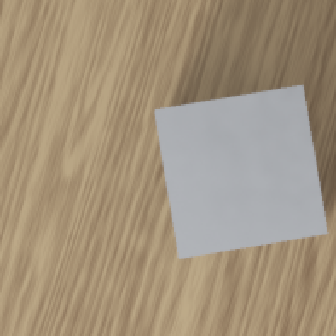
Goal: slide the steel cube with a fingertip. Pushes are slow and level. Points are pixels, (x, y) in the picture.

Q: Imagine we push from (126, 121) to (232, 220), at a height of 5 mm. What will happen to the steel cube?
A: It slides, and turns counterclockwise by about 15° (seen from above).
